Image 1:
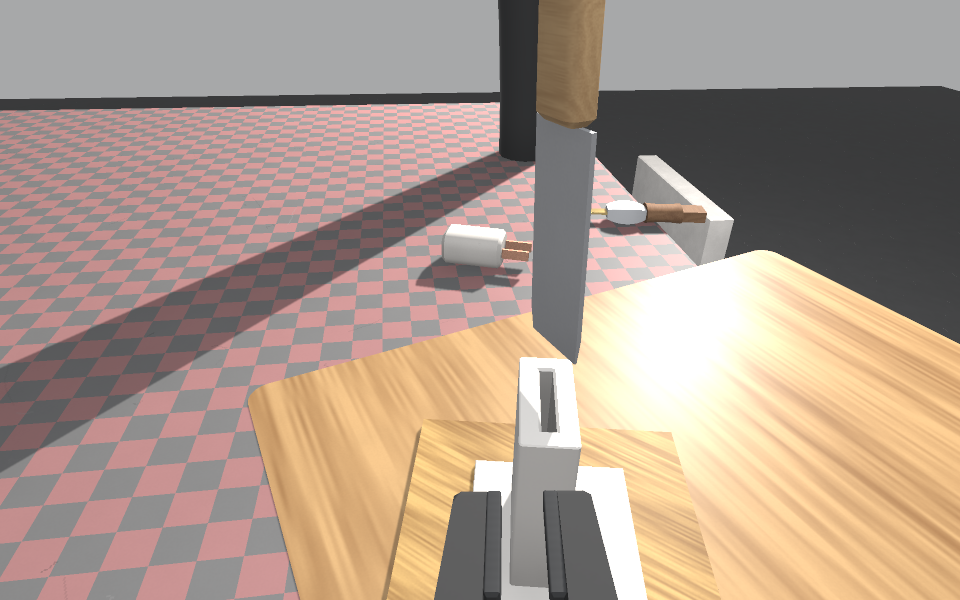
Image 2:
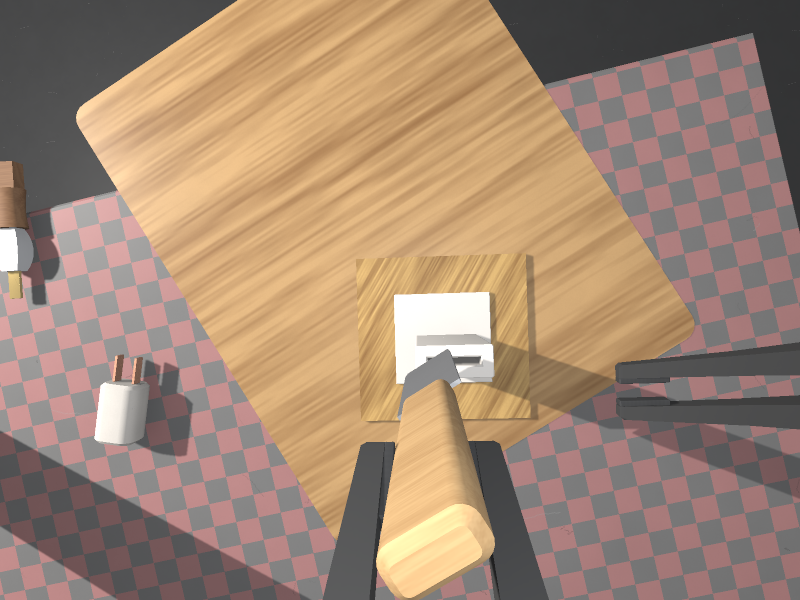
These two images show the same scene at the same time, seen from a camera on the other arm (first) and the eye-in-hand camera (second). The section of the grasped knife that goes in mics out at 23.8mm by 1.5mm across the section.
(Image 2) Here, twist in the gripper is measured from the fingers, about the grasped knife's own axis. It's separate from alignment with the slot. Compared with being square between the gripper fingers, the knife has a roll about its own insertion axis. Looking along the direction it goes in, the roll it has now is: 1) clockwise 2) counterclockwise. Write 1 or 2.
2
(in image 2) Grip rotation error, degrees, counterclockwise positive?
+31°
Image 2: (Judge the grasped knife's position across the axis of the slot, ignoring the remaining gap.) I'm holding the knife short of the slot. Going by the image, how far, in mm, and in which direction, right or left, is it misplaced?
13.5 mm, left
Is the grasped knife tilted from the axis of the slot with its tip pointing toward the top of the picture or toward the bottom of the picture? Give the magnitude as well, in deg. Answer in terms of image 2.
up, 2 degrees
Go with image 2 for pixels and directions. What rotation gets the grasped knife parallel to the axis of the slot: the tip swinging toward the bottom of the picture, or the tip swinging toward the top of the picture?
down
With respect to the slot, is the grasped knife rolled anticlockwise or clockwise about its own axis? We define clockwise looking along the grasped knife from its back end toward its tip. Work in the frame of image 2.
anticlockwise
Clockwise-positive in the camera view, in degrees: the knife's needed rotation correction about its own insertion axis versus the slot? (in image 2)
31°
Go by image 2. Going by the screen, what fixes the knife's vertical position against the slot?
Bring it lower
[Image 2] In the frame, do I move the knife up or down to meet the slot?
down
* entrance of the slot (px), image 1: (547, 397)
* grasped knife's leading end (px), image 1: (553, 345)
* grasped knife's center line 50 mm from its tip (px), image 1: (561, 186)
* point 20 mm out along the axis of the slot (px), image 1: (553, 341)
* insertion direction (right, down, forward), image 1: [-0.02, 0.86, 0.52]
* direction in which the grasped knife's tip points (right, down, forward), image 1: [0.02, 0.86, 0.50]
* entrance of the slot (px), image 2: (454, 361)
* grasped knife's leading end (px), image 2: (427, 361)
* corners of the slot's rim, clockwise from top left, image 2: (427, 358), (481, 356), (481, 365), (427, 366)
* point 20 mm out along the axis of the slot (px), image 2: (458, 368)
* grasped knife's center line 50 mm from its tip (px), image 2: (428, 387)
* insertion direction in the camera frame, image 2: [0.04, 0.00, 1.00]
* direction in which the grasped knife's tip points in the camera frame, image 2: [0.06, -0.04, 1.00]
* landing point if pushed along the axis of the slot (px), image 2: (427, 359)
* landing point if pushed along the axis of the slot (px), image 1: (551, 369)
